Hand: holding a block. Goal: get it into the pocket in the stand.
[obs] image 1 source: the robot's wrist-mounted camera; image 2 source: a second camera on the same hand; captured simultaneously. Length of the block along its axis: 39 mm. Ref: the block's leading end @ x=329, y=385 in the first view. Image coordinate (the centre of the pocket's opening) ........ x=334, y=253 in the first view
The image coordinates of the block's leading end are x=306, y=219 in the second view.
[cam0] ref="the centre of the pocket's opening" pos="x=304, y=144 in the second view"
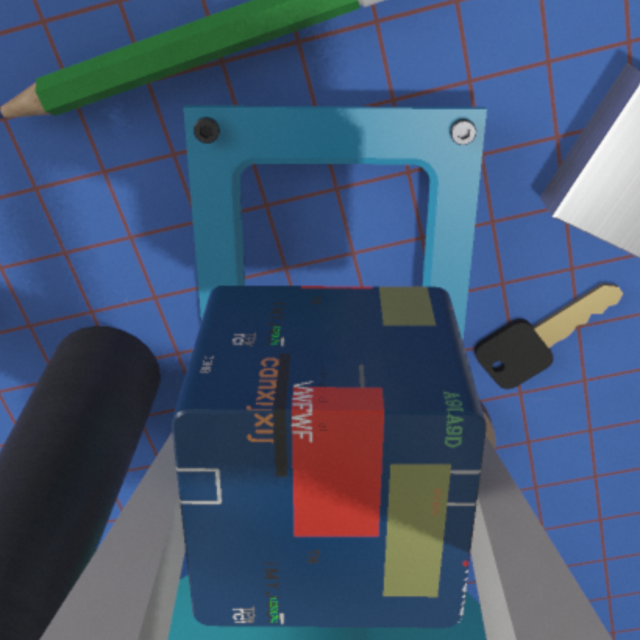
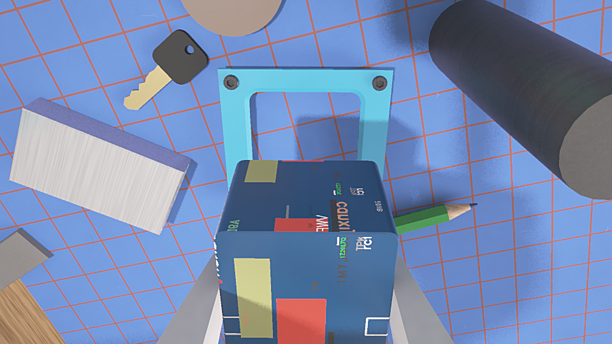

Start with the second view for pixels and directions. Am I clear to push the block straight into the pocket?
Yes. It's lined up and straight, so push it straight in.
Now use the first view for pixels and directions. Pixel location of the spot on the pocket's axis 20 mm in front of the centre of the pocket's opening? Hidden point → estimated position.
x=334, y=287
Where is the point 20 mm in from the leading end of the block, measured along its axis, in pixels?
x=328, y=450
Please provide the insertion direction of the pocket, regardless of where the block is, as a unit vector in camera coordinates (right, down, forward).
[0.01, -0.47, 0.88]
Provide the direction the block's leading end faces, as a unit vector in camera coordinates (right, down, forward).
[0.01, -0.47, 0.88]
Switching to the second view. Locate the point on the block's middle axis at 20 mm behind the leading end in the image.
x=306, y=256
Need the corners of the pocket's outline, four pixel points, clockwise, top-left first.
x=248, y=92, x=361, y=93, x=355, y=190, x=253, y=190
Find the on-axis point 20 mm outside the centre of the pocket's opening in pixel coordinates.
x=304, y=164
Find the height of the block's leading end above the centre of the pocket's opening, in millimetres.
62.1
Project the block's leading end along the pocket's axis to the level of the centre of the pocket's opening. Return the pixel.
x=307, y=143
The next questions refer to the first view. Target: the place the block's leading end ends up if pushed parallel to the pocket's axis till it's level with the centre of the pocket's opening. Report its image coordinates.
x=329, y=254
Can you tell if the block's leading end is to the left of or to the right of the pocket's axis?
Left
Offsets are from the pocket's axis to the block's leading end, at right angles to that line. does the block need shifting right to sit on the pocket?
yes
